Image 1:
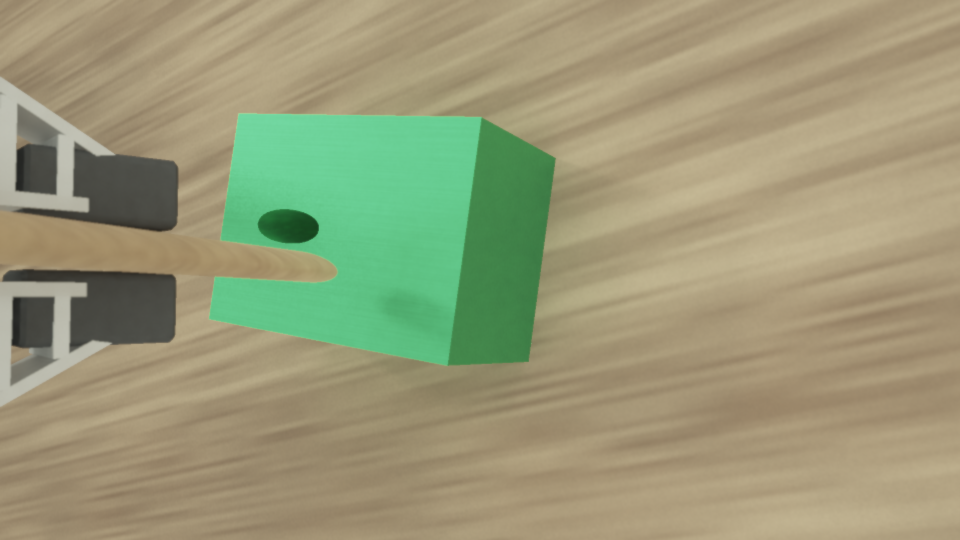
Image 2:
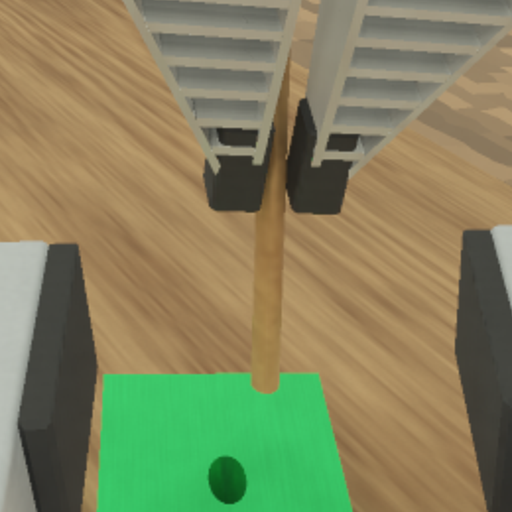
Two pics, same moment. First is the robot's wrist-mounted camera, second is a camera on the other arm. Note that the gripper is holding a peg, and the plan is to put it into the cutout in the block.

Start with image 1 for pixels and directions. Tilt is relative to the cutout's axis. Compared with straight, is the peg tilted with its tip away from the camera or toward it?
It's tilted with its tip away from the camera.

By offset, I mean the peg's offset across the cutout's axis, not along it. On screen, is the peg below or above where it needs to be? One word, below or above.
below

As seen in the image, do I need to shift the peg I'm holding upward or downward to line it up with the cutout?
upward

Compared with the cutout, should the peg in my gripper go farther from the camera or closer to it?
It should go farther from the camera.

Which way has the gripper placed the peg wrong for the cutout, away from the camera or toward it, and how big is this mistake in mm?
Toward the camera, 14.2 mm.

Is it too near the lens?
Yes

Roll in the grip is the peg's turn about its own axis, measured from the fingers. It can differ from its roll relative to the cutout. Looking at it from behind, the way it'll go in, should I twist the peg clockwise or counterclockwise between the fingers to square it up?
counterclockwise

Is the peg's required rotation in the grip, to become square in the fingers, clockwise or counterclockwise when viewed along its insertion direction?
Counterclockwise

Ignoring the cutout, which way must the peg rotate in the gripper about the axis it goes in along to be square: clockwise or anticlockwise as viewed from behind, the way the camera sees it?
anticlockwise

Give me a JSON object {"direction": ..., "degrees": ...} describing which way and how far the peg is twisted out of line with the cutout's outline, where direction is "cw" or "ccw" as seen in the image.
{"direction": "cw", "degrees": 2}

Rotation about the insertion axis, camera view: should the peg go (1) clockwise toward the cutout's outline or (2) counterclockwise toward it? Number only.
2
